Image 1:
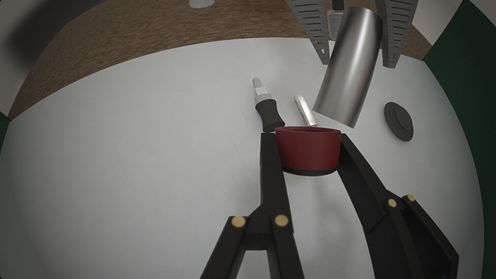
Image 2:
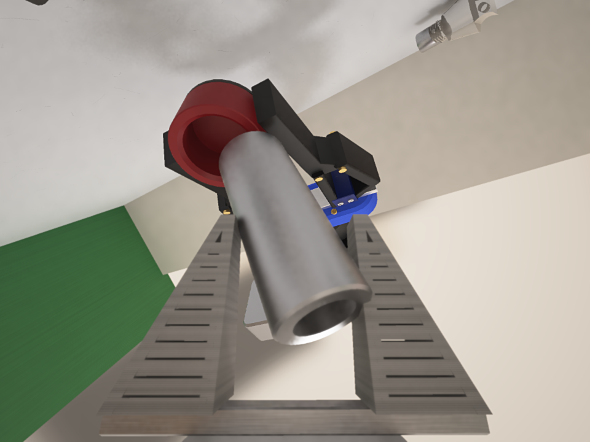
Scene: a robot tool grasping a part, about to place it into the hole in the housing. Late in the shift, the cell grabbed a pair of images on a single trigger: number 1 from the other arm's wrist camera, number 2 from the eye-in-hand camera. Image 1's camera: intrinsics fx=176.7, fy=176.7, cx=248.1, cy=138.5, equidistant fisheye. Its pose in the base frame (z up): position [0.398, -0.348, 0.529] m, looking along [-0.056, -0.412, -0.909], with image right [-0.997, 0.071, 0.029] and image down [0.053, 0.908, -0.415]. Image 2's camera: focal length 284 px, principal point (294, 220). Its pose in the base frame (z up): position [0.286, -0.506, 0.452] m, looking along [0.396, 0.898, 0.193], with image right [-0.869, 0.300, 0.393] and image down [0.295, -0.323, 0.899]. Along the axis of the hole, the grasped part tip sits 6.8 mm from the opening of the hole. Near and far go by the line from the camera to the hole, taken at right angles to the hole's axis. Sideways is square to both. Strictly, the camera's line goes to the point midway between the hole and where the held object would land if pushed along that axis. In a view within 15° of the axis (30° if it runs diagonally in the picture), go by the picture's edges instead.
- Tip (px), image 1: (333, 119)
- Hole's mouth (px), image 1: (308, 129)
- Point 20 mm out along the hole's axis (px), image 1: (308, 97)
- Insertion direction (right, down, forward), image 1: [0.00, 0.99, 0.15]
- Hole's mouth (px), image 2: (218, 151)
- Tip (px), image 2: (253, 162)
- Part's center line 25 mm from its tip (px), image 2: (270, 200)
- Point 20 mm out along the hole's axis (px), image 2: (209, 181)
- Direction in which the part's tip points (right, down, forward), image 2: [-0.35, -0.69, 0.63]
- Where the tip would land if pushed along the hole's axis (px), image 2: (254, 152)
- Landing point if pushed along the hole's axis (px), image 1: (332, 130)
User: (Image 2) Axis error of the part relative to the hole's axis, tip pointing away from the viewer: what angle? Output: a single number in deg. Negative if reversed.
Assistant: 8
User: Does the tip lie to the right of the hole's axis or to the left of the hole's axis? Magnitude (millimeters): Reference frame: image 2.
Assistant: 15.0 mm right
